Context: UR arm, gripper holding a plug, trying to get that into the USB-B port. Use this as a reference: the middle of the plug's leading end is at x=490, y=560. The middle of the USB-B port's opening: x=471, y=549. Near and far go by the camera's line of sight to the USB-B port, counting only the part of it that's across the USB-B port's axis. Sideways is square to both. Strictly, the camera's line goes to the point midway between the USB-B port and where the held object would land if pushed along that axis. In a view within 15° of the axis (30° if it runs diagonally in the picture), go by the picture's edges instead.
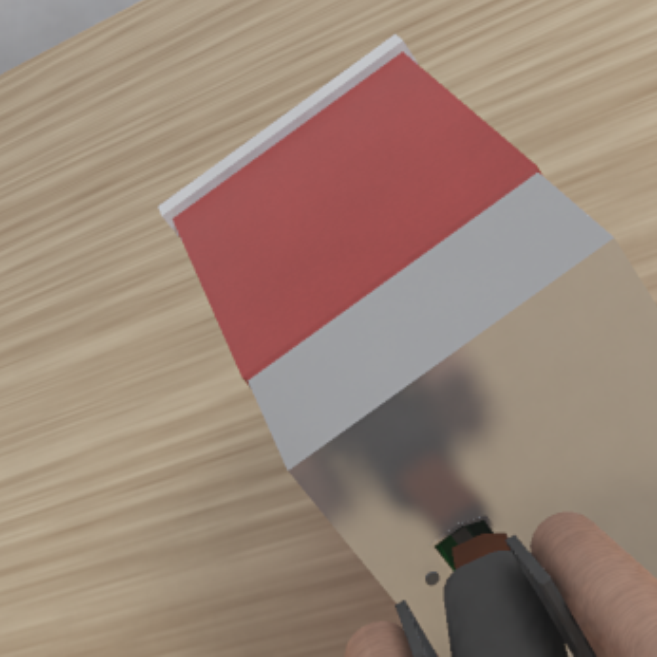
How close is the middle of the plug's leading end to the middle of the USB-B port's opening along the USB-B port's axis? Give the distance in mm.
4.0 mm

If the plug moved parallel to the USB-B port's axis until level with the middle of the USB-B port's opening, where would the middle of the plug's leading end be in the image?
x=479, y=543

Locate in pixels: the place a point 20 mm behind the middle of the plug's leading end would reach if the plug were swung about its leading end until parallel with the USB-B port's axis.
x=548, y=654

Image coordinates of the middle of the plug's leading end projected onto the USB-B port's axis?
x=481, y=566

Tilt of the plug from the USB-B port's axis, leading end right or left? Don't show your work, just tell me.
right

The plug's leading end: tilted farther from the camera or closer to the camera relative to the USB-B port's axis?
farther

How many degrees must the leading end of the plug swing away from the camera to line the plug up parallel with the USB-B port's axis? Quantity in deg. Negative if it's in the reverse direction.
-14.9
